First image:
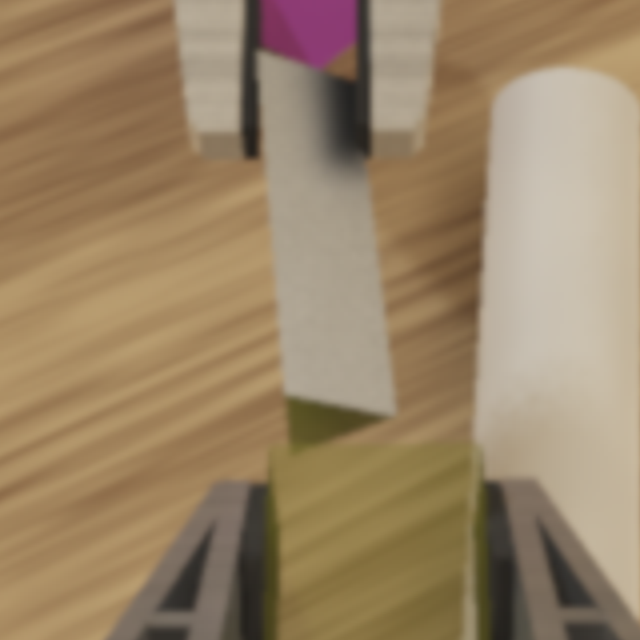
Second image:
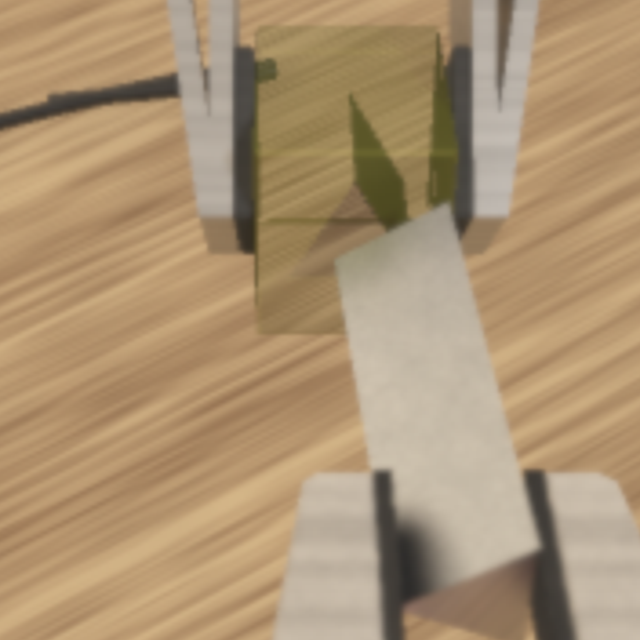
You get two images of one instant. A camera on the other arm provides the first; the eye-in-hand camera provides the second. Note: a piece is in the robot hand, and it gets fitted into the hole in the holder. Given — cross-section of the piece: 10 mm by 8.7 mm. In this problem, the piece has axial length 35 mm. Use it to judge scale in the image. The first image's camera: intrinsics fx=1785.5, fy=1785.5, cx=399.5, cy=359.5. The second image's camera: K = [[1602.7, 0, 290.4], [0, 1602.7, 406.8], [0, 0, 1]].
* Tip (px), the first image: [323, 422]
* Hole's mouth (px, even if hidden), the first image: [376, 485]
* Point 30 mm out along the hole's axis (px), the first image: [373, 162]
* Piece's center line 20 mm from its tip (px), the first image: [304, 219]
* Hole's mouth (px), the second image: [352, 248]
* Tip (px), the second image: [407, 255]
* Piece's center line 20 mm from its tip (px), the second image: [448, 436]
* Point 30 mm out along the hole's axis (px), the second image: [366, 492]
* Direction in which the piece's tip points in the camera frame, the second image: [-0.09, -0.70, 0.71]
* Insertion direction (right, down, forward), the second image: [0.00, -0.62, 0.78]
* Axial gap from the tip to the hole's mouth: 4.5 mm
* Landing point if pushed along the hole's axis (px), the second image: [404, 224]
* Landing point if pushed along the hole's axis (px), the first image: [323, 475]
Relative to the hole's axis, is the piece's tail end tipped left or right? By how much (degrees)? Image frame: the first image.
5 degrees left
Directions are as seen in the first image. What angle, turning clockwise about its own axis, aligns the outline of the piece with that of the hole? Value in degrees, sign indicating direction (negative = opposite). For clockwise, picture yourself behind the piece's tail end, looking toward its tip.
-30
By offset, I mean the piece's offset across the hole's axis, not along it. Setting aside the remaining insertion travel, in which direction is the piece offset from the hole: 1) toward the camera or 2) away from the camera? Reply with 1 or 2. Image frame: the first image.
1
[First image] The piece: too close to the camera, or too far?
Too close
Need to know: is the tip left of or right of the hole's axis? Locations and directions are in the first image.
Left
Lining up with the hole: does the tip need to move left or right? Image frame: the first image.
Right
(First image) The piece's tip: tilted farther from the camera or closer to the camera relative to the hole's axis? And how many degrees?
6 degrees closer
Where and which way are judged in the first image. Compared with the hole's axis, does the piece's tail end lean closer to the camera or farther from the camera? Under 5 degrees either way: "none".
Farther
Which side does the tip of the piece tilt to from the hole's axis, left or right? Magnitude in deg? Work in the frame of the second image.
5 degrees left
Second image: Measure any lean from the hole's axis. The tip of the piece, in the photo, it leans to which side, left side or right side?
left
